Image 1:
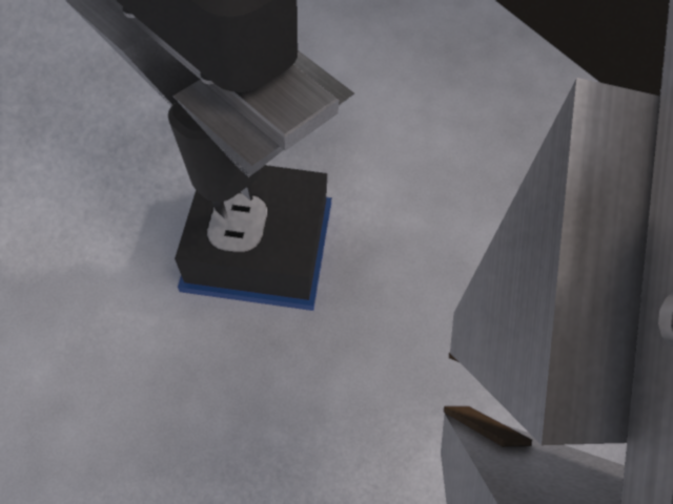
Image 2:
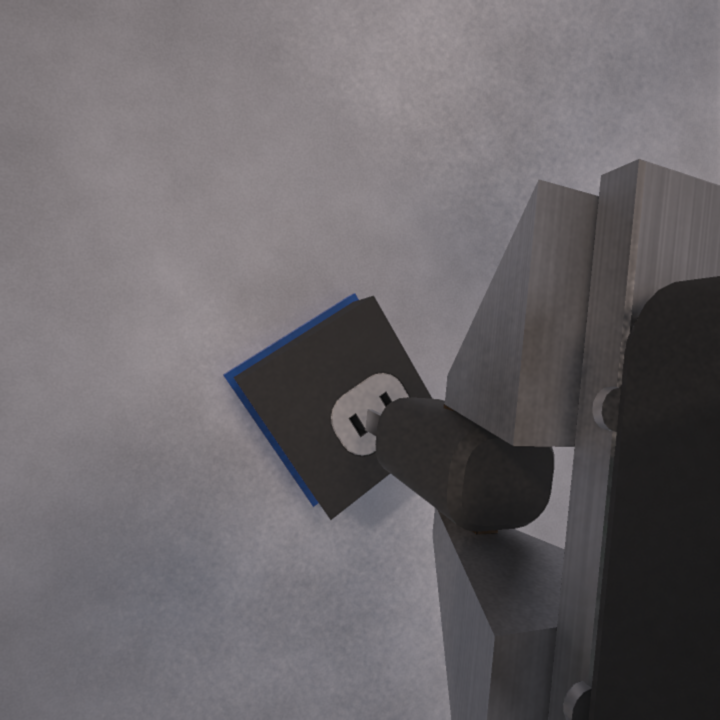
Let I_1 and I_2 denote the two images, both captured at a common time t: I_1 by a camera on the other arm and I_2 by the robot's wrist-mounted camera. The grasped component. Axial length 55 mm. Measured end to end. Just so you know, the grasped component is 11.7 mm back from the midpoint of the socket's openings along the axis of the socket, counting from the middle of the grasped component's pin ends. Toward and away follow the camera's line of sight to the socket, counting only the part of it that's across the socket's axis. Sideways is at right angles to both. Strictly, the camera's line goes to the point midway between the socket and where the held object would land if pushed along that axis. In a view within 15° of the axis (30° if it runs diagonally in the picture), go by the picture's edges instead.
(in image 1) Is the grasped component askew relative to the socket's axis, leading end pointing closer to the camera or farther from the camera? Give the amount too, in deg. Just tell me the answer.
Closer, 1°

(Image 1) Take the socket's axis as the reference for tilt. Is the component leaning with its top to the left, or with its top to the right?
Top to the left

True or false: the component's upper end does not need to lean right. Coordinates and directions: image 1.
false

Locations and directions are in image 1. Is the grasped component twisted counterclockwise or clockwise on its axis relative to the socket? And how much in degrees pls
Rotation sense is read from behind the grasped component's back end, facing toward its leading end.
Clockwise, 38°

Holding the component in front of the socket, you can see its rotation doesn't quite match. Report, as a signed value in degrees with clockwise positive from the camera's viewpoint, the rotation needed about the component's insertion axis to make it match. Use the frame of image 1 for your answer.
-38 degrees
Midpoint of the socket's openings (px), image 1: x=237, y=221
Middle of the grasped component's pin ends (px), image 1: x=234, y=205
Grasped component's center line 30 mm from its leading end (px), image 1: x=221, y=156
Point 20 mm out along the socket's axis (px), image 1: x=232, y=193
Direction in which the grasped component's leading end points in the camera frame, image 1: [0.01, 0.50, 0.86]
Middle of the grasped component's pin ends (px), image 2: x=387, y=420
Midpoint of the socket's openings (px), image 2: x=373, y=414
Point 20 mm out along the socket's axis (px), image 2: x=398, y=424
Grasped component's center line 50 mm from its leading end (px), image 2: x=492, y=472
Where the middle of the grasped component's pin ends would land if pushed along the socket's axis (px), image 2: x=373, y=414
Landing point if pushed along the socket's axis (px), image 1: x=237, y=221

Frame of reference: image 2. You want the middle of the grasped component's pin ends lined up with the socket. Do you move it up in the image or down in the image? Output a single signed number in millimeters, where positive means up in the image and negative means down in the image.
0

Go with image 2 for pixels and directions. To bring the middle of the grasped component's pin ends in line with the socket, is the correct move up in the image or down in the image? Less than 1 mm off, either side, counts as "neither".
neither
